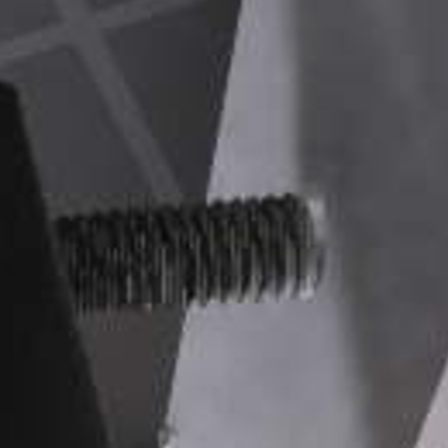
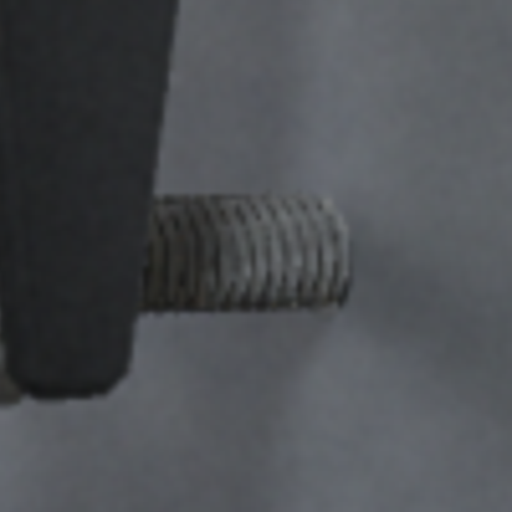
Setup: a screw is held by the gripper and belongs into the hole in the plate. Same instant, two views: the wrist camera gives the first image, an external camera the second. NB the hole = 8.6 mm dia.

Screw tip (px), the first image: (303, 244)
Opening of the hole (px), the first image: (310, 230)
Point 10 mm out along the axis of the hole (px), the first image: (174, 230)
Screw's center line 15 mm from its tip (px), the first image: (100, 262)
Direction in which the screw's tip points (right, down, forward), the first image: [1.00, -0.08, 0.02]
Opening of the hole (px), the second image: (320, 256)
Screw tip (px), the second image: (321, 251)
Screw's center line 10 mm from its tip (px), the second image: (191, 253)
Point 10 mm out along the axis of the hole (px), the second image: (187, 268)
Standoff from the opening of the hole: 0 mm
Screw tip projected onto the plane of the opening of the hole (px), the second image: (327, 250)
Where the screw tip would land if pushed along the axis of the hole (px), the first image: (309, 244)

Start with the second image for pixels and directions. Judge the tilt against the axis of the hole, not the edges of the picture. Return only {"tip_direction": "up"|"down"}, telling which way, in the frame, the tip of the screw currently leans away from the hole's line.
{"tip_direction": "down"}

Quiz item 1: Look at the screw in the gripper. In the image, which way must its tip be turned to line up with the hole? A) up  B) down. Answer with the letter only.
A

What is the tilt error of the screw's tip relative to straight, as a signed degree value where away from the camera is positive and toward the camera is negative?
+4°

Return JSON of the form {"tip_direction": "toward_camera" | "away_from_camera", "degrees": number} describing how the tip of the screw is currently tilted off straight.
{"tip_direction": "away_from_camera", "degrees": 4}

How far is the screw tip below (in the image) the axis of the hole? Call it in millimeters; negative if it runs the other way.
0

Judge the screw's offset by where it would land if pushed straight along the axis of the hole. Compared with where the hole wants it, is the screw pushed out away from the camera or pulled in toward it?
Pulled in

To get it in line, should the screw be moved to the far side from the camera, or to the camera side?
To the far side from the camera, 1 mm.

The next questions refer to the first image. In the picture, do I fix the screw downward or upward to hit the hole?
Fix it upward in the picture.

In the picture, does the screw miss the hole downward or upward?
It misses downward in the picture.

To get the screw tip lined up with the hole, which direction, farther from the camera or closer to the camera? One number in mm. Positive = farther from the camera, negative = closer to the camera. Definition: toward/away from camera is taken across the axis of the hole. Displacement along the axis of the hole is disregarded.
0
